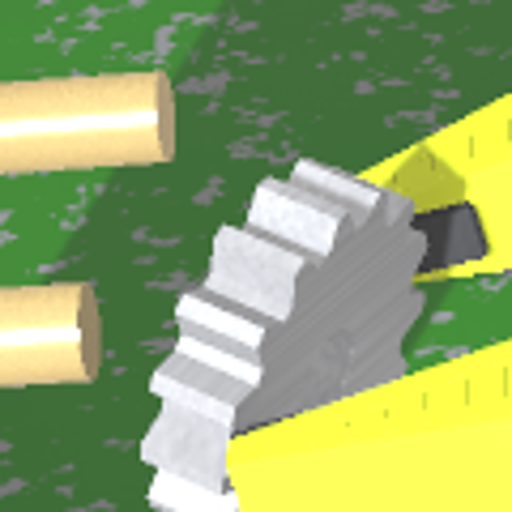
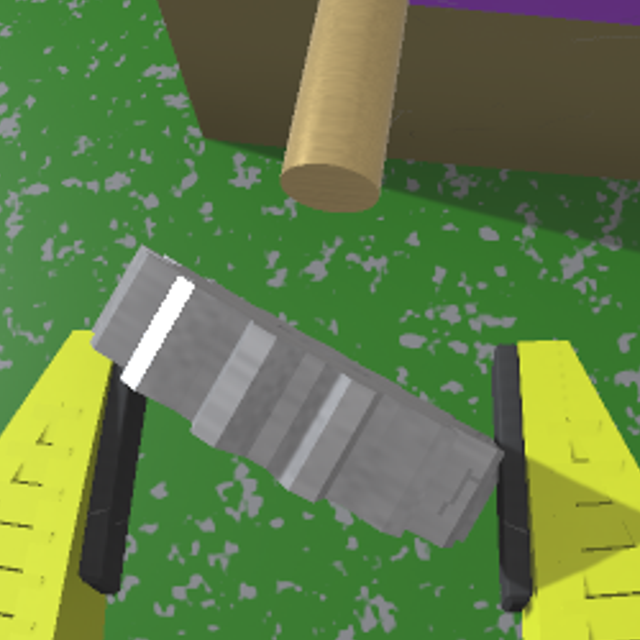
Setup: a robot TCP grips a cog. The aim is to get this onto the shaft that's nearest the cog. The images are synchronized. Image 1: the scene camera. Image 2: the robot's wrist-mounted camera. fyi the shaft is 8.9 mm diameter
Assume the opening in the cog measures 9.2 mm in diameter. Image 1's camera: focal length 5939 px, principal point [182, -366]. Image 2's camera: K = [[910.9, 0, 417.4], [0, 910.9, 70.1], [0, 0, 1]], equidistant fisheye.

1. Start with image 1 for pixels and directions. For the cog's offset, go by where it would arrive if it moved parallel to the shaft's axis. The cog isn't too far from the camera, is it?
Yes, it is.
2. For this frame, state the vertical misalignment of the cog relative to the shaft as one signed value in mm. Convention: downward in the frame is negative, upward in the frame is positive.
-1.8 mm
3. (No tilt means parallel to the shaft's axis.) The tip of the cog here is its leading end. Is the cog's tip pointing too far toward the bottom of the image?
No
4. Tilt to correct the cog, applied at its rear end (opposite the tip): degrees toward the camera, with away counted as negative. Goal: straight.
-13.3°
